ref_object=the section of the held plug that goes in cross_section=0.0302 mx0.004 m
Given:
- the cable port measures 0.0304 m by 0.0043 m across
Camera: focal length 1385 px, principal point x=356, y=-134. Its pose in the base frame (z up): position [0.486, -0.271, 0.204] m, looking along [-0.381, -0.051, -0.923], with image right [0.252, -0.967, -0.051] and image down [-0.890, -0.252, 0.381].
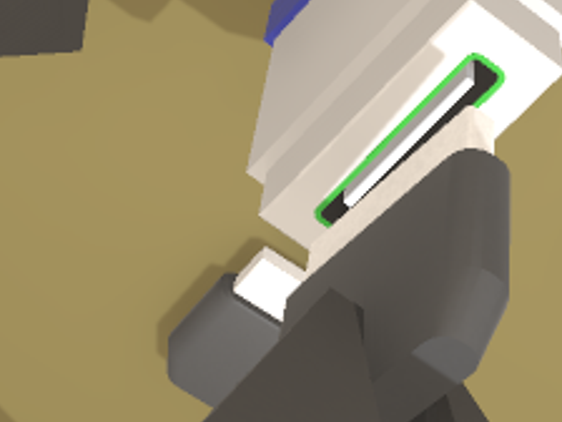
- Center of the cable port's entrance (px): x=407, y=147
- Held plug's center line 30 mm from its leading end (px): x=376, y=392
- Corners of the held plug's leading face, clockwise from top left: x=309, y=244, x=470, y=101, x=497, y=121, x=334, y=261
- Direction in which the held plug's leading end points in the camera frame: [0.10, -0.48, 0.87]
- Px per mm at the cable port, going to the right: 8.0
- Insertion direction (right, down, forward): [0.05, -0.38, 0.92]
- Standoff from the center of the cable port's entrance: 9.1 mm
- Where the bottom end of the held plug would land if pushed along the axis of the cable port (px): x=401, y=141
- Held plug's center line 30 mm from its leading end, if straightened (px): x=393, y=366
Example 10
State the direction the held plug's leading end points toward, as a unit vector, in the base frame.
[0.12, -0.02, -0.99]
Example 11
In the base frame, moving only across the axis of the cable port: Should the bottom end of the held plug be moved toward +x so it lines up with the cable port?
No
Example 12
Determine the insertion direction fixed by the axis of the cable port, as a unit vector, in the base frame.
[0.00, 0.00, -1.00]
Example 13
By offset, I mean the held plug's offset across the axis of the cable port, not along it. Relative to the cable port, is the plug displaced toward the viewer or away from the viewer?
Toward the viewer
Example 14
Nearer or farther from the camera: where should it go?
farther
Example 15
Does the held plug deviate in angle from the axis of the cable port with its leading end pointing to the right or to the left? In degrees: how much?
Right, 3°
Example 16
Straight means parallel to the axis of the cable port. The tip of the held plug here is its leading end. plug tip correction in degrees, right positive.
-3
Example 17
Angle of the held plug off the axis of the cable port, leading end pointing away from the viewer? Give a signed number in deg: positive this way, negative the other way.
-7
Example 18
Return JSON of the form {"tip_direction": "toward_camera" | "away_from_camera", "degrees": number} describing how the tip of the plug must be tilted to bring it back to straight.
{"tip_direction": "away_from_camera", "degrees": 7}
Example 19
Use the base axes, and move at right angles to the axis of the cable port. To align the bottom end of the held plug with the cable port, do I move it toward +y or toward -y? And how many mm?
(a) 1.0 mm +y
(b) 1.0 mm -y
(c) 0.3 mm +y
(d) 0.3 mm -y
b
